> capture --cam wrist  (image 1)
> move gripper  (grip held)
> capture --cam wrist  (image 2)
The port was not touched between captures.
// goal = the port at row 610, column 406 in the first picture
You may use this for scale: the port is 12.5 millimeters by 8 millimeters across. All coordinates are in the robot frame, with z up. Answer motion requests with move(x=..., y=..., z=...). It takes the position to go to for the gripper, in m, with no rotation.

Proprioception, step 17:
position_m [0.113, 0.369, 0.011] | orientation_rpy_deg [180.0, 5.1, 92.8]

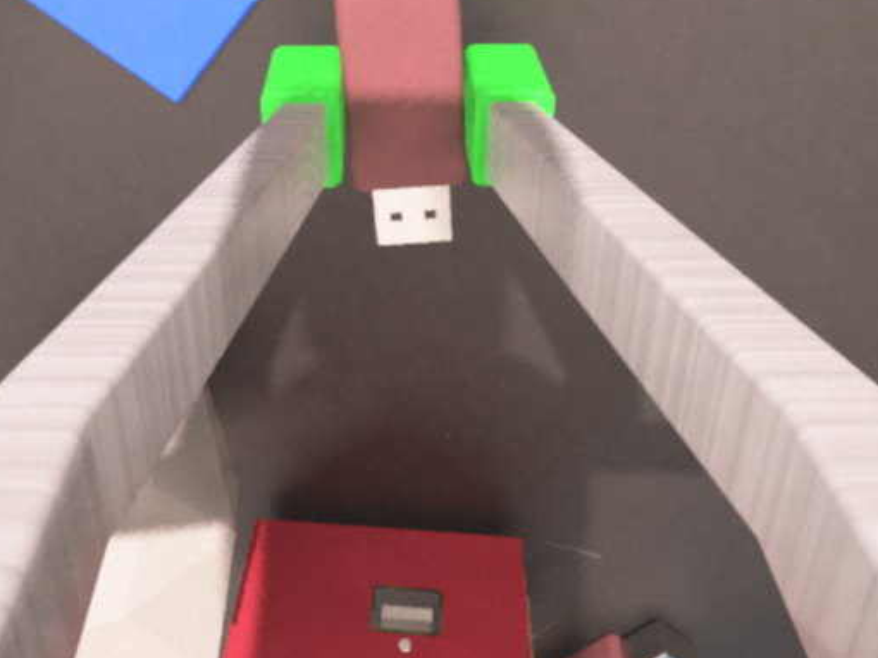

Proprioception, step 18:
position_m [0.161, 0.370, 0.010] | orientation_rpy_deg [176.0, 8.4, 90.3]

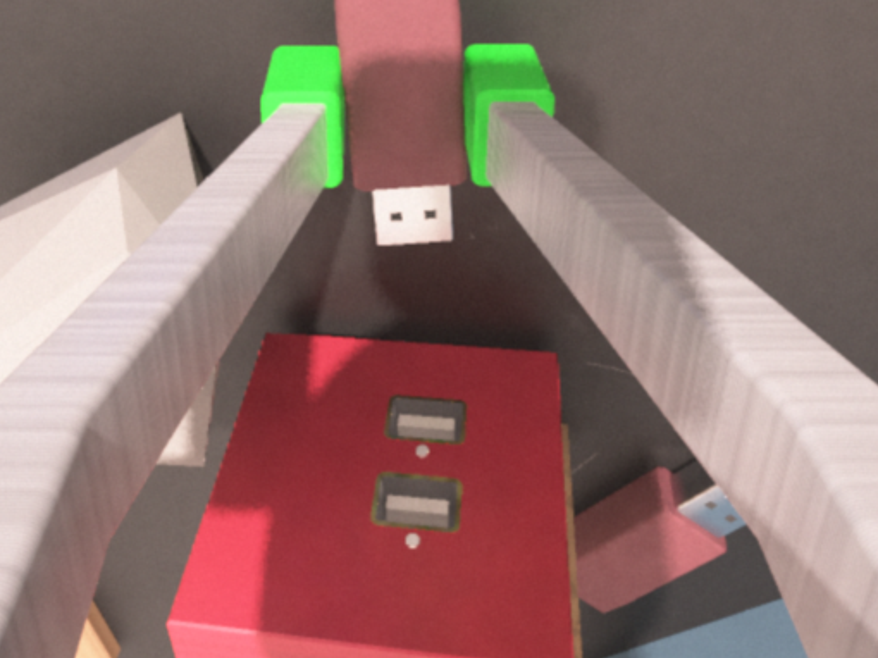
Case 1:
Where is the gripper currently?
[0.161, 0.370, 0.010]
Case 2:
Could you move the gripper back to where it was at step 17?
move(x=0.113, y=0.369, z=0.011)
